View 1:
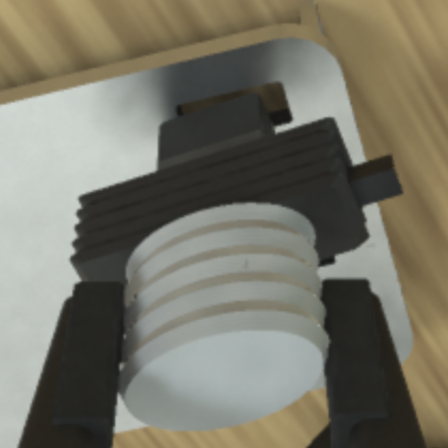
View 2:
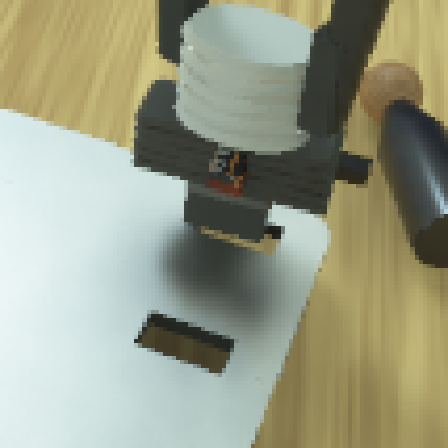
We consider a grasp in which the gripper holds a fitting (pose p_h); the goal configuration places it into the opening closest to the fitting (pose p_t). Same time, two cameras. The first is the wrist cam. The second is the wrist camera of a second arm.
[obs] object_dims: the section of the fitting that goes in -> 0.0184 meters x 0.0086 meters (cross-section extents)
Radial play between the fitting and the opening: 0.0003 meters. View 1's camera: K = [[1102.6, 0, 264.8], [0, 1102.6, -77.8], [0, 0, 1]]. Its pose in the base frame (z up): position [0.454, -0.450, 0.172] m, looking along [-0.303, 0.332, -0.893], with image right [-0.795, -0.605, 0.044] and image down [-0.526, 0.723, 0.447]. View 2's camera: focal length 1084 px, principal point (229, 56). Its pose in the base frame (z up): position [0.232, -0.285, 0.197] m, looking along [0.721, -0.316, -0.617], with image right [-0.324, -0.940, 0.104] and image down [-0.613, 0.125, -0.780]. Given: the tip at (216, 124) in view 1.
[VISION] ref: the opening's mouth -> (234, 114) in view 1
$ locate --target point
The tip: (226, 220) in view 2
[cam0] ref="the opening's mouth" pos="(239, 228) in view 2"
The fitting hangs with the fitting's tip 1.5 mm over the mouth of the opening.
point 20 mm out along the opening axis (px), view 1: (237, 191)
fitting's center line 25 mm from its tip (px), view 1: (219, 226)
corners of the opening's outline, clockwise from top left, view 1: (174, 105), (281, 80), (294, 122), (189, 147)
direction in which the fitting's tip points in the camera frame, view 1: [-0.06, -0.46, 0.89]
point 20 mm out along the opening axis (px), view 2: (249, 164)
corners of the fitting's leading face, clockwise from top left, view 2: (194, 197), (267, 217), (259, 243), (184, 223)
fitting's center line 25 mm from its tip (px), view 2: (238, 140)
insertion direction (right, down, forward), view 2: [-0.10, 0.78, 0.62]
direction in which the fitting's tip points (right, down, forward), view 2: [-0.11, 0.77, 0.63]
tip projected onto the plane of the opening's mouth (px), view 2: (225, 224)
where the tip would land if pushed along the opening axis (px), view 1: (216, 119)
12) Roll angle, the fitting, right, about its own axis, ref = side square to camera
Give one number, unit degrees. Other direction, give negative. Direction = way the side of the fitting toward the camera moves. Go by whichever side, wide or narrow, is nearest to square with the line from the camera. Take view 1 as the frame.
-19
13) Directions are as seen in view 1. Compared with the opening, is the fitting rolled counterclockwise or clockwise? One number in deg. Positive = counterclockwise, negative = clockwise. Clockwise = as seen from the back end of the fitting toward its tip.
+5
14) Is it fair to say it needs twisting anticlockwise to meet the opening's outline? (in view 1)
No
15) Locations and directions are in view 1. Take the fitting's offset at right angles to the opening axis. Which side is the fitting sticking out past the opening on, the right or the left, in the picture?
left
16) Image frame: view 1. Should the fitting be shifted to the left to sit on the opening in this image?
No
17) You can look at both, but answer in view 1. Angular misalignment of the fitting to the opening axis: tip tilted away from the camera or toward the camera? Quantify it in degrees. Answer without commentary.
toward, 1 degree
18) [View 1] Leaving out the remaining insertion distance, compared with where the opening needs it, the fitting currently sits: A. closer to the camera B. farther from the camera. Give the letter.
B
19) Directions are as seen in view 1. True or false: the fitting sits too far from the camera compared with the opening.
True
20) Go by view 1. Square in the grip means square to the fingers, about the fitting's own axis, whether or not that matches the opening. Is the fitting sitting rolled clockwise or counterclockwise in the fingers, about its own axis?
counterclockwise
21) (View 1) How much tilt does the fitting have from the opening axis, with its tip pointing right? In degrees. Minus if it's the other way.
-1
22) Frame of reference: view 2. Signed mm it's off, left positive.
3.2 mm
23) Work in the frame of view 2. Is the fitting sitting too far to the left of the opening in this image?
Yes
